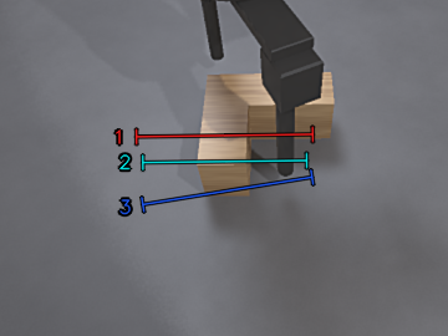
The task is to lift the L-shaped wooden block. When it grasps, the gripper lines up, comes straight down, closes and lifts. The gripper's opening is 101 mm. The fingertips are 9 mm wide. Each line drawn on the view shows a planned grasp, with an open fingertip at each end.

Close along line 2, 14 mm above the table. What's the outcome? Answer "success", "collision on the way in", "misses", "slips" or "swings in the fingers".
success
